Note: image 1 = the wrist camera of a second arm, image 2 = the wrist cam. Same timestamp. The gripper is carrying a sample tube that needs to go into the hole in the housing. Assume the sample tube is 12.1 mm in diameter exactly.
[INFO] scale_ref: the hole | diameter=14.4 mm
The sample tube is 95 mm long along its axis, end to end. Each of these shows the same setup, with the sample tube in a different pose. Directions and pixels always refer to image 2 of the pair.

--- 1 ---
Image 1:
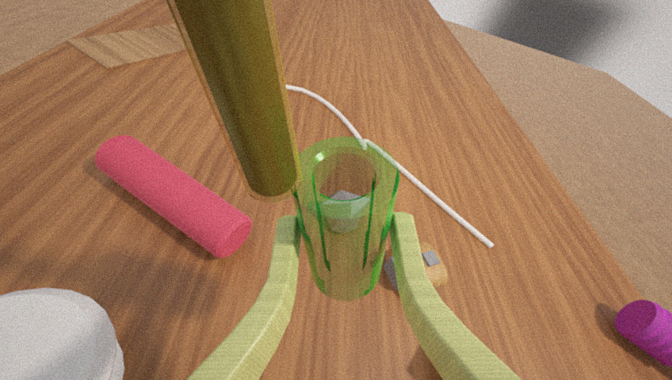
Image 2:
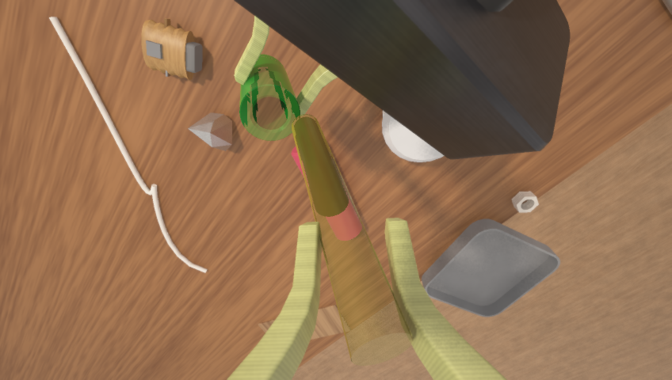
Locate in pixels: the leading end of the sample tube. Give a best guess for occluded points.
(305, 126)

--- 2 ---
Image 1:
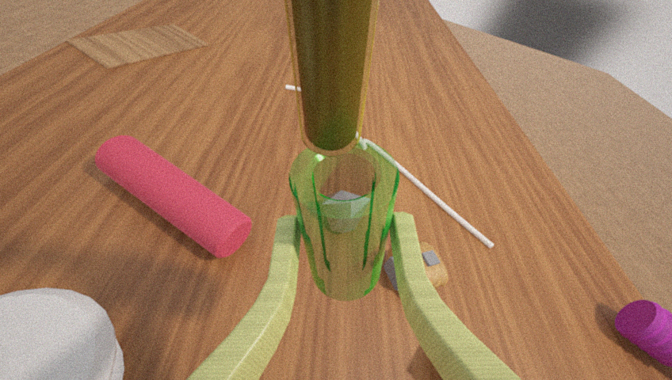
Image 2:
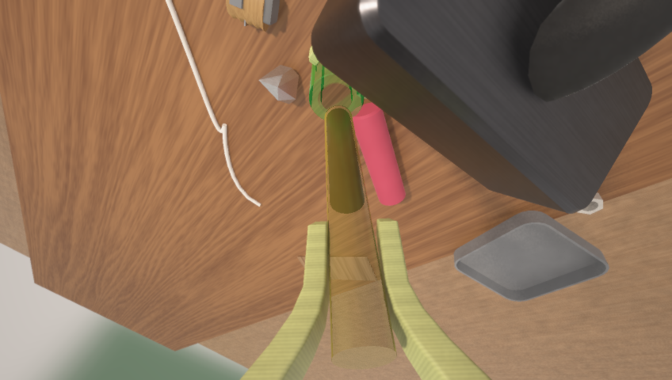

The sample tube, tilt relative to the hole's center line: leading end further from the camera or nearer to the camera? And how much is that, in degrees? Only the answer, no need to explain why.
further, 8°

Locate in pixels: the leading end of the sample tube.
(338, 117)

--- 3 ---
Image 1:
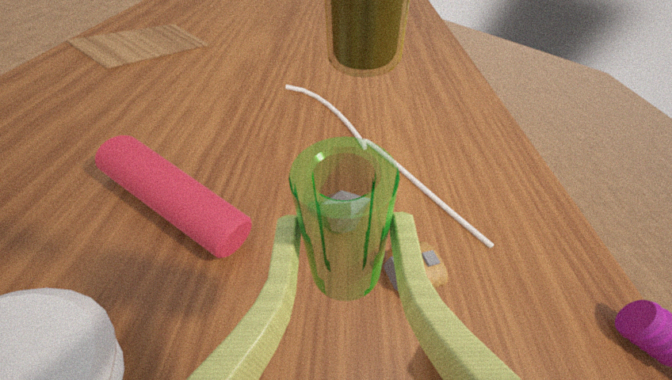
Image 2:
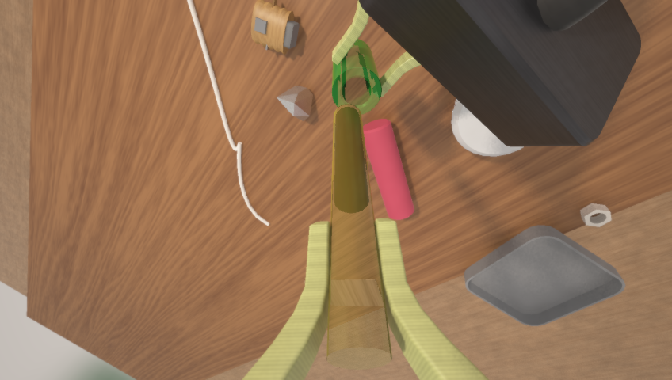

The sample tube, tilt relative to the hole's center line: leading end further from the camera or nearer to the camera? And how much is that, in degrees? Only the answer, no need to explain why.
0°

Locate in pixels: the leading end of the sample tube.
(347, 116)

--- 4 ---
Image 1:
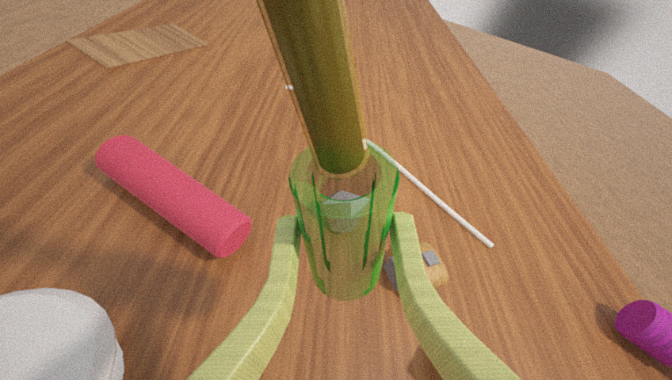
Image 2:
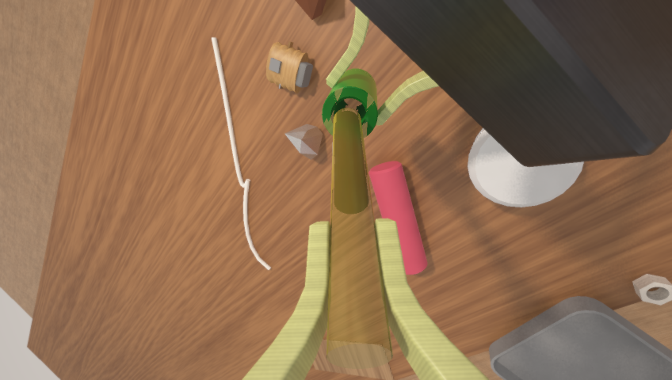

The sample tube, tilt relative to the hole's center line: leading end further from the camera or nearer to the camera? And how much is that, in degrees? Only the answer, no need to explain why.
nearer, 7°

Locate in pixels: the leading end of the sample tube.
(347, 119)

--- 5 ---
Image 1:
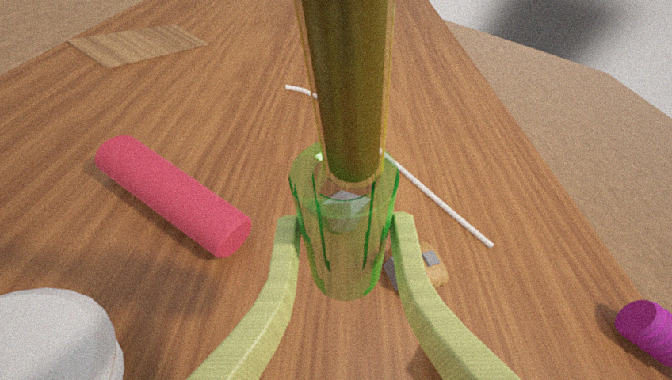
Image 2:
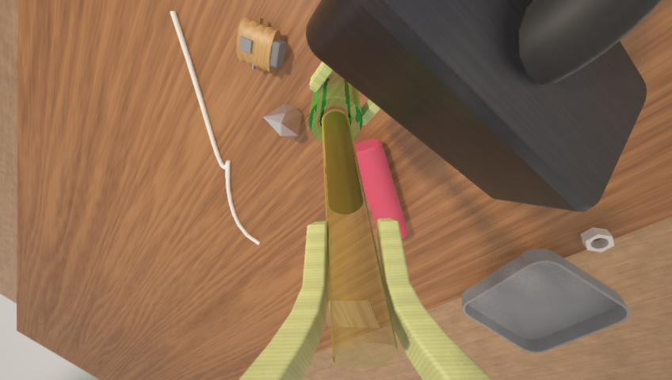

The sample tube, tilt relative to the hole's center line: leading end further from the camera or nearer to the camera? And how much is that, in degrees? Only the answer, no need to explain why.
0°

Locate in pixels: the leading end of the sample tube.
(335, 120)

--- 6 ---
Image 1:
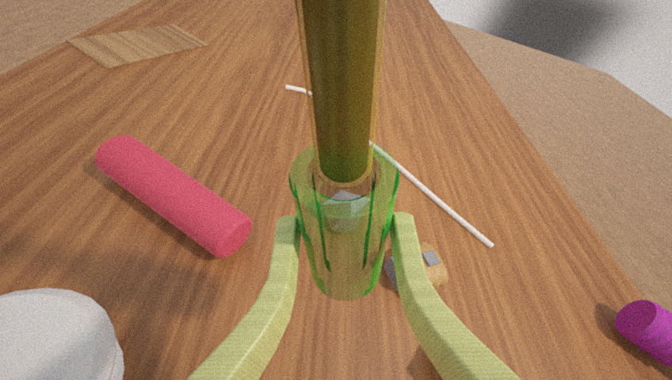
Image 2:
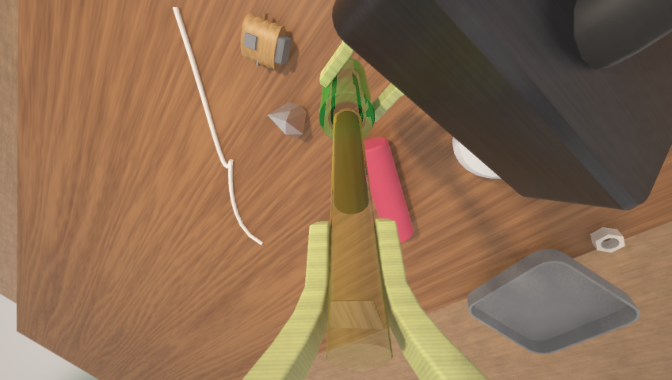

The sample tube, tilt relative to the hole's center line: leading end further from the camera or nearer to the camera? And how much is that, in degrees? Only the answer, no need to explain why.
0°

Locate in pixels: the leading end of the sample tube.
(347, 119)
